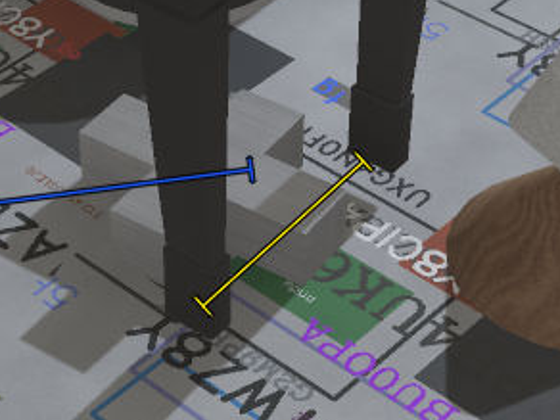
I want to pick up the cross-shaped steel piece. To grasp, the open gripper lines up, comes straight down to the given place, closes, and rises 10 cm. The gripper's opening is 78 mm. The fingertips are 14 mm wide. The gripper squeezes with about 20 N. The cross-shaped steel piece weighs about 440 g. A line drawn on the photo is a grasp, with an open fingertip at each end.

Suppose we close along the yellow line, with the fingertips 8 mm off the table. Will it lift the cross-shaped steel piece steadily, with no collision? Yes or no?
Yes
